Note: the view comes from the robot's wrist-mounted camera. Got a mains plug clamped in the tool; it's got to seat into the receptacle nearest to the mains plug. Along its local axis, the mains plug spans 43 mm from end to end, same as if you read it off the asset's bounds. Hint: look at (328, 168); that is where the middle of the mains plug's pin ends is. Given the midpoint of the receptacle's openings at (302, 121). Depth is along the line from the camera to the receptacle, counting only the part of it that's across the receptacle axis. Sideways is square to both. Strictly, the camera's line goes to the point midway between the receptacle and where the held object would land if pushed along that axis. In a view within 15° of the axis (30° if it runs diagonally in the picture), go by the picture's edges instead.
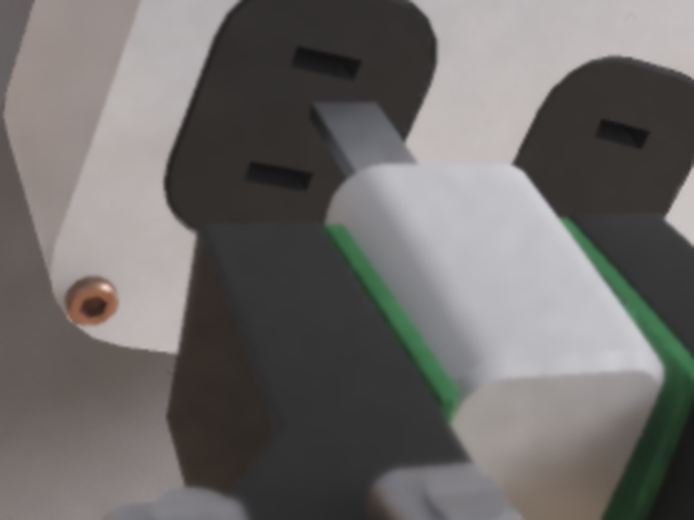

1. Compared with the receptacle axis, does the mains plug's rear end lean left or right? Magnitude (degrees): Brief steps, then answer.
Tip at (328, 168)
30 mm back along its center line: (452, 386)
If it were straight, that would be at (452, 386)
The difference has a component of 0.0 px left
At about 13.16 px/mm, that's 0.0 / 13.16 = 0.0 mm
Its rear end leans asin(0.0 / 30) = 0° that way
Final answer: 0 degrees

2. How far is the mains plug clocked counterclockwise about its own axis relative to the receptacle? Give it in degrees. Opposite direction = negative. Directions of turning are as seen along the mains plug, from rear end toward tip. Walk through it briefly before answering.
Across its tip, its midline runs from (296, 169) to (359, 168)
Matched to the receptacle, that would run from (298, 163) to (357, 174)
So it's rolled about 12° counterclockwise
Final answer: 12
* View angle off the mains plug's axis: 39 degrees
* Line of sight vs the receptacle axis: 37 degrees
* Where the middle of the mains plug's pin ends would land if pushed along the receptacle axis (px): (300, 123)
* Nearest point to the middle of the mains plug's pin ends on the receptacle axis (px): (329, 166)
